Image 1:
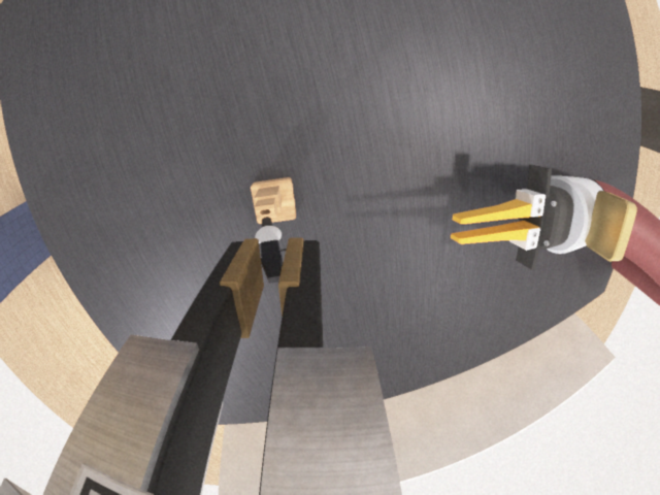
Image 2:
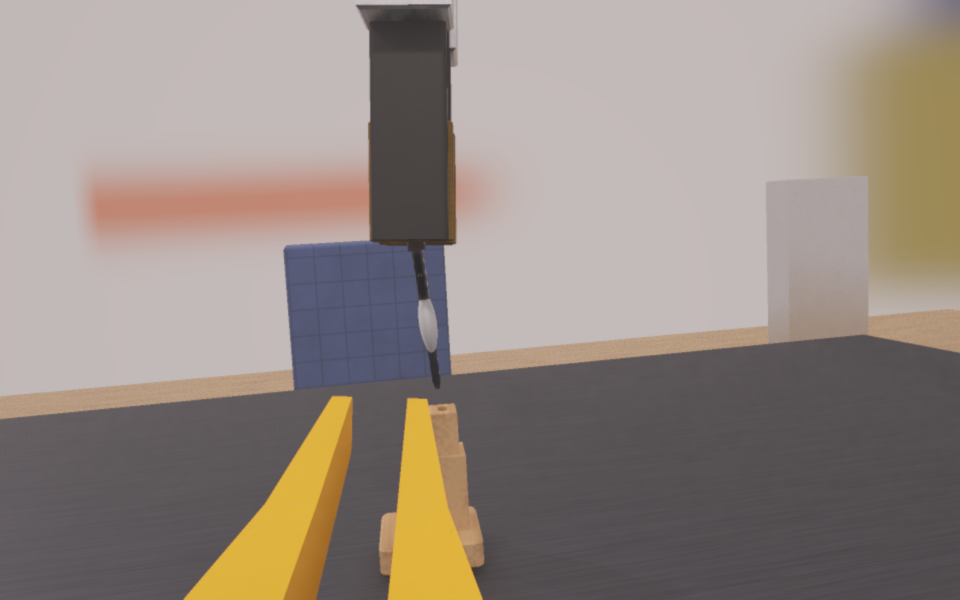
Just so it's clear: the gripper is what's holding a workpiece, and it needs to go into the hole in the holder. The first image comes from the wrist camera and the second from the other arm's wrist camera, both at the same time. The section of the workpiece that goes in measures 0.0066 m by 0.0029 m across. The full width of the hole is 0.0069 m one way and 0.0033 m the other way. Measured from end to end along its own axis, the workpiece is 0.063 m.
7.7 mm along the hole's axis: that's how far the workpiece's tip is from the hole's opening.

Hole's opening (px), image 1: (265, 212)
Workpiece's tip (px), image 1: (266, 217)
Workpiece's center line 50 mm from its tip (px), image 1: (272, 262)
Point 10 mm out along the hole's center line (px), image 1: (263, 217)
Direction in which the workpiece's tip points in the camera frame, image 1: [-0.24, -0.53, 0.82]
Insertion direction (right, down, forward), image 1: [-0.10, -0.47, 0.88]
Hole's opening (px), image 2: (442, 408)
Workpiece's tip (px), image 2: (437, 387)
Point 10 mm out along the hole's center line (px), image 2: (440, 379)
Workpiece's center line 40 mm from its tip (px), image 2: (420, 273)
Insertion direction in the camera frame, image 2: [0.05, 0.99, 0.10]
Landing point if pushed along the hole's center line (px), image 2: (438, 409)
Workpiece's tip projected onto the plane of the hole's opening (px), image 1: (267, 213)

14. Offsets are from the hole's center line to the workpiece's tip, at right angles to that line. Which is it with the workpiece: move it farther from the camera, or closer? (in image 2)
Move it farther from the camera, 1 mm.

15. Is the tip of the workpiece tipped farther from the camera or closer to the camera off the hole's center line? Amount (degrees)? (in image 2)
Farther, 8°

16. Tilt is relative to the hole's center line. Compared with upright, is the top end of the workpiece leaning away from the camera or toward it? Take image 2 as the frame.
toward

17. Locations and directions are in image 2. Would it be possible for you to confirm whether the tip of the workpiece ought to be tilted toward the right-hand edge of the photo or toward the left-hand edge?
It ought to be tilted toward the left-hand edge.

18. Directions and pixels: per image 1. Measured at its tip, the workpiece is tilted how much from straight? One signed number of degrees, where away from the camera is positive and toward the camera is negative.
-2°

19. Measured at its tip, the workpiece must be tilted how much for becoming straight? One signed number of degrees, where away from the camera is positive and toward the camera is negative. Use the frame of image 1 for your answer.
+2°
